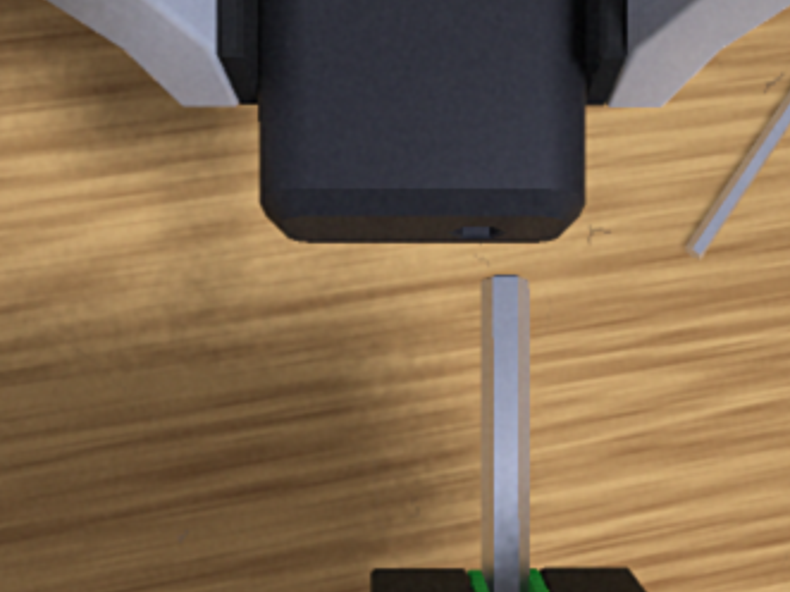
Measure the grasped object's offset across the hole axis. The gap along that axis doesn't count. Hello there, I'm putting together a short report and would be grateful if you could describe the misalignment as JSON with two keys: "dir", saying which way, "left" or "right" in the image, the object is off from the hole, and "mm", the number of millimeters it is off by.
{"dir": "right", "mm": 2.4}
